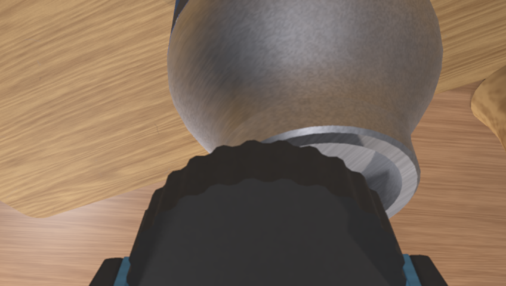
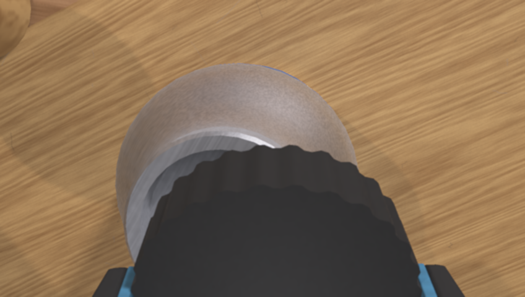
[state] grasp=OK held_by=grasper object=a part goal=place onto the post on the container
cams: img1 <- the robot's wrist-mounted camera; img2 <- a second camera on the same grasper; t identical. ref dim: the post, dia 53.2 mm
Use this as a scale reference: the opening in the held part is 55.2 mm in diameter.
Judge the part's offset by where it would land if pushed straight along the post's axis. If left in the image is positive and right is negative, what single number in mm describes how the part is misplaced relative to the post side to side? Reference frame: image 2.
-15 mm

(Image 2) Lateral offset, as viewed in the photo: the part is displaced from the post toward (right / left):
Right

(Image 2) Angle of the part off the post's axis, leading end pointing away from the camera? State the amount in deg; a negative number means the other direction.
-20

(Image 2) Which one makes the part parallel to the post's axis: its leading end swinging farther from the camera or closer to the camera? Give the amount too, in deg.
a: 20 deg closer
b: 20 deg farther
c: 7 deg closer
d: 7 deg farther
b

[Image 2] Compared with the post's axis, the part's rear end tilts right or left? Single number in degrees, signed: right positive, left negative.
+6

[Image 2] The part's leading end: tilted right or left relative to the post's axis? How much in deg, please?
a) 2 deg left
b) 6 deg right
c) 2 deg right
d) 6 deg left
d
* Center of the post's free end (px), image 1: (317, 195)
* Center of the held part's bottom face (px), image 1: (264, 245)
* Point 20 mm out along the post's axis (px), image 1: (327, 266)
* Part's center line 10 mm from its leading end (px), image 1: (265, 277)
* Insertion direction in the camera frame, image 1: [-0.02, -0.77, 0.64]
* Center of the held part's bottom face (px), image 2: (274, 254)
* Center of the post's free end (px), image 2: (220, 229)
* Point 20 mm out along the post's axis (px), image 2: (208, 260)
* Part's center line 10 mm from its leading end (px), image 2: (275, 287)
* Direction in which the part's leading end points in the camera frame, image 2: [0.02, -0.50, 0.87]
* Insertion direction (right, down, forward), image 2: [0.05, -0.17, 0.98]
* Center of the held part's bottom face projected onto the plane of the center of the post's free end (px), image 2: (275, 233)
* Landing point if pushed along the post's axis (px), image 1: (262, 195)

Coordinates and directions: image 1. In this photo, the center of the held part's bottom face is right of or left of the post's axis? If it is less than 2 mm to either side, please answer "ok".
Left

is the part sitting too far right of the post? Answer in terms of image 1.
no
